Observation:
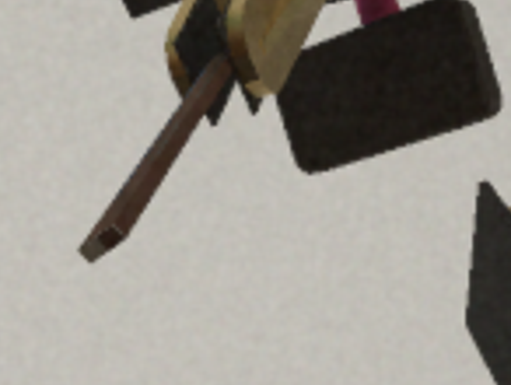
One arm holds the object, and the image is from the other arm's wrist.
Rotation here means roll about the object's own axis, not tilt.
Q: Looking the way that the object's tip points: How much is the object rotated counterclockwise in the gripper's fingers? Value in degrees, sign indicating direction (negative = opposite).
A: -19
